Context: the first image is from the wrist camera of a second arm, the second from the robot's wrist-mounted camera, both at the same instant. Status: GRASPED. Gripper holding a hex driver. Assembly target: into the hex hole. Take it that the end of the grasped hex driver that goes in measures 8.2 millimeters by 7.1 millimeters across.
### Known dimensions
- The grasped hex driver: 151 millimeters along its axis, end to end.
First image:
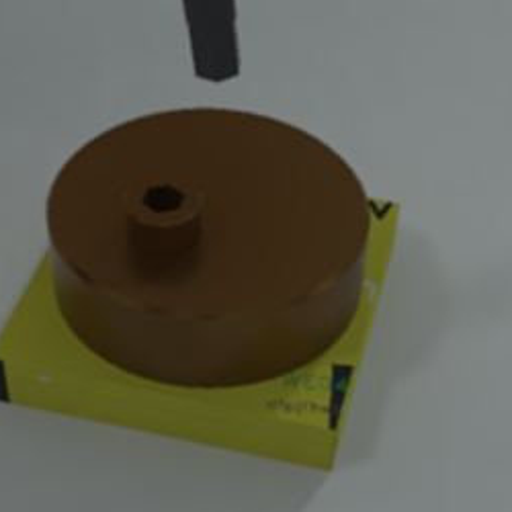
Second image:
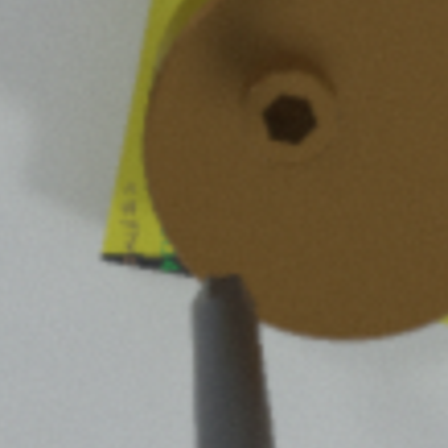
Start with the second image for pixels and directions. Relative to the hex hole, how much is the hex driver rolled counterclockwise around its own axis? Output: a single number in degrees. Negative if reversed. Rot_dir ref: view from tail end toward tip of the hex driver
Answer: 12
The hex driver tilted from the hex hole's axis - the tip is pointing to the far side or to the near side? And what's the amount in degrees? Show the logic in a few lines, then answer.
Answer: If it were straight, the hex driver would be seen about 26° from end-on
It's seen about 19° from end-on
Its tail end leans 26 - 19 = 7° to the near side, so its tip points to the far side
Final answer: 7 degrees to the far side
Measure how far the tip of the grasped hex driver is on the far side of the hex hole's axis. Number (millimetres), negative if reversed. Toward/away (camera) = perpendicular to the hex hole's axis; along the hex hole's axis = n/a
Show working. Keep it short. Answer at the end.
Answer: The second image: tip at x=223, y=301, hex hole at x=289, y=119
The first image: tip at x=218, y=71, hex hole at x=163, y=198
Let g be the gap along the axis, d the offset away from the second image's camera, and s the offset to the right in the second image
s ≈ -9.0 mm
In the second image it looks 22.1 mm out along the axis: 0.35 g + 0.93 d + 0.05 s = 22.1
In the first image it looks 20.6 mm out along the axis: 0.76 g - 0.08 d + 0.65 s = 20.6
Solving: g = 35.9 mm, d = 10.7 mm
Final answer: 10.7
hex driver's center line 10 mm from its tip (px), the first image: x=210, y=16
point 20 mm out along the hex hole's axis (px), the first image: x=160, y=112
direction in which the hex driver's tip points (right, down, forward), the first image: [0.03, 0.73, 0.69]
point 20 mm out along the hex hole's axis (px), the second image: x=292, y=173
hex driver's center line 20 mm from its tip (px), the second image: x=228, y=359
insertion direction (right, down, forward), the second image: [-0.02, -0.22, 0.98]
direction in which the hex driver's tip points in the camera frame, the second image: [-0.07, -0.09, 0.99]
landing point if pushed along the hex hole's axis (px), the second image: x=228, y=188
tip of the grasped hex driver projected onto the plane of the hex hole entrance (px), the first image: x=216, y=234
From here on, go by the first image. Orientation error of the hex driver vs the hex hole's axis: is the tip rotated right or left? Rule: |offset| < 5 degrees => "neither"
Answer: right
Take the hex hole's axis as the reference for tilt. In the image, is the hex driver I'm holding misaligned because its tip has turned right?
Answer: Yes
